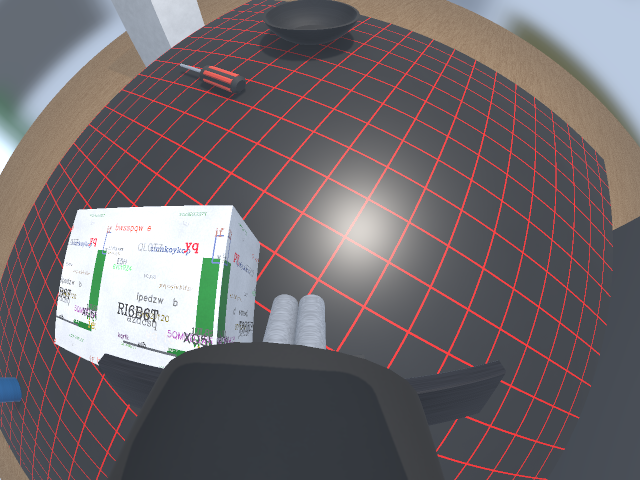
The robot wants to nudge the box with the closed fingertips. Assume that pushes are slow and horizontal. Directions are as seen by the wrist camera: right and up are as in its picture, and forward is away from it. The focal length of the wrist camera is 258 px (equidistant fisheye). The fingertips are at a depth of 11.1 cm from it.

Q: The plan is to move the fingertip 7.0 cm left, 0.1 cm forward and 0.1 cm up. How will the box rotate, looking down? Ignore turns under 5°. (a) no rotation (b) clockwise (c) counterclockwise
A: a
